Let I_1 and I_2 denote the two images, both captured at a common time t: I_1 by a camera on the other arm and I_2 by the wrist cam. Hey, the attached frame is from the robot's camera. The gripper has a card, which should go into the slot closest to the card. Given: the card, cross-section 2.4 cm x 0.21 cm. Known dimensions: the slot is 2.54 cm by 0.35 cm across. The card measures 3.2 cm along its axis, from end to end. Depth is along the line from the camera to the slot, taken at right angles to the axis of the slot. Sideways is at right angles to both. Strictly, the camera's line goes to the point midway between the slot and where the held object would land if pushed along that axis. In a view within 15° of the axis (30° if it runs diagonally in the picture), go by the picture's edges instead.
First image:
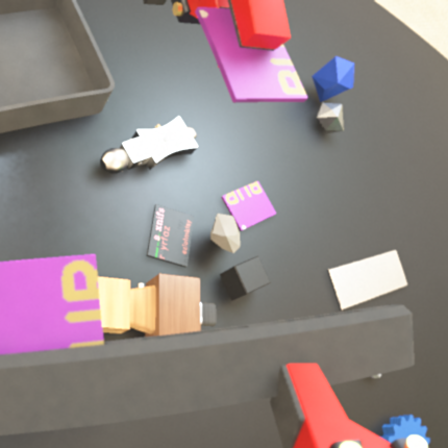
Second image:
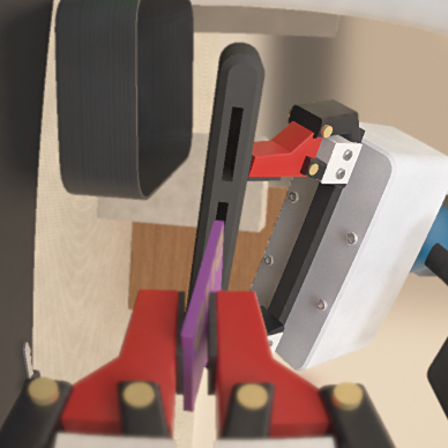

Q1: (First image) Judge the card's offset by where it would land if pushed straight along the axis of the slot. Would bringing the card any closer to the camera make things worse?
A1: No

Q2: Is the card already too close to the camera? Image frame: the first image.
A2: No

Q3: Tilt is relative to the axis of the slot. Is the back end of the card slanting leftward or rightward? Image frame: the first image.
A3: It slants leftward.

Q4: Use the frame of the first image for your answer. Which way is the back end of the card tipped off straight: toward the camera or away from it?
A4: The back end is tipped away from the camera.

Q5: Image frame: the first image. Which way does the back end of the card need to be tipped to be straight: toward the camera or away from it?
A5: The back end needs to be tipped toward the camera.

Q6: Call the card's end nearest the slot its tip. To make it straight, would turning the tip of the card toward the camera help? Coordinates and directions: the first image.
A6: No

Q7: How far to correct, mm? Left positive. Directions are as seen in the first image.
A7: -5.0 mm

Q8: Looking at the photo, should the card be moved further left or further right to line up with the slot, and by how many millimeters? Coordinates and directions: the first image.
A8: Further right, 5.0 mm
